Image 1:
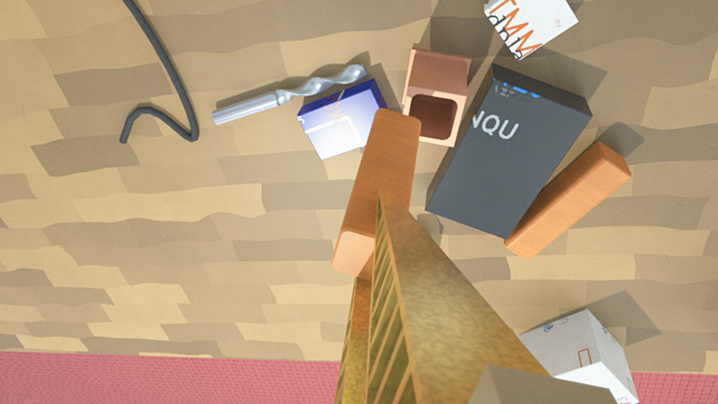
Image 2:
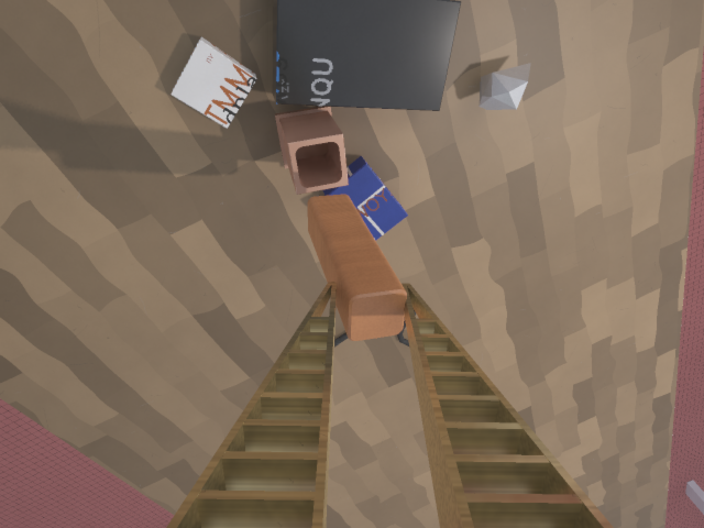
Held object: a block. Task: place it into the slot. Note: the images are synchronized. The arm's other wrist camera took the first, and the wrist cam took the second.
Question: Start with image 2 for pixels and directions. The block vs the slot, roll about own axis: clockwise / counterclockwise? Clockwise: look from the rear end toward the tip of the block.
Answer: Clockwise
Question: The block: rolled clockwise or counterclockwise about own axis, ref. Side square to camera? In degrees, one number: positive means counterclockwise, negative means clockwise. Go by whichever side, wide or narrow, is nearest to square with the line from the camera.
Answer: -23
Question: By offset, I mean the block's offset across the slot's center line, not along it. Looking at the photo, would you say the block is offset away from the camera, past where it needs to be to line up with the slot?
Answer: Yes
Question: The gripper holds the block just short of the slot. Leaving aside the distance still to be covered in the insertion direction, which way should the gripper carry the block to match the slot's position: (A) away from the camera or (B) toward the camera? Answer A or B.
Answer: B
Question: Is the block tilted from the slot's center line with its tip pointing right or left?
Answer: Left
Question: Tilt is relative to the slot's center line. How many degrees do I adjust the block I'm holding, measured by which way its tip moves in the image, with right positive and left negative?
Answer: 2°
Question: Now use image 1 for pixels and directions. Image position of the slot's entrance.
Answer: [431, 117]
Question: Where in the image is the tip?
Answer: [393, 132]
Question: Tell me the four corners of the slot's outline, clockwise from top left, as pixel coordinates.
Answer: [412, 92], [459, 100], [449, 141], [404, 133]
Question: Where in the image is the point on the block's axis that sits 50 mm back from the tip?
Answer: [378, 200]
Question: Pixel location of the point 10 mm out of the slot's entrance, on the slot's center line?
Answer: [430, 127]
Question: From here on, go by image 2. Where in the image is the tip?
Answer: [328, 214]
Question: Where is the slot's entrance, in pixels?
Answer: [319, 165]
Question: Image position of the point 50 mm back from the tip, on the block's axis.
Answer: [355, 269]
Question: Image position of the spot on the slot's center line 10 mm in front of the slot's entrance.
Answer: [322, 172]
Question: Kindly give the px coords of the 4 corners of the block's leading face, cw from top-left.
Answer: [308, 197], [348, 194], [346, 229], [309, 233]
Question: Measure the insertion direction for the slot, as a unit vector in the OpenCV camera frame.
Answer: [-0.23, -0.54, 0.81]
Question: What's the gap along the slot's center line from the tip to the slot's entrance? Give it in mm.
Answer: 23.3 mm
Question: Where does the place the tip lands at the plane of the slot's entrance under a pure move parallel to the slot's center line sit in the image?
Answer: [320, 194]
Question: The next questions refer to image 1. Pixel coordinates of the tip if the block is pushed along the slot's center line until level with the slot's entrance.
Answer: [399, 108]
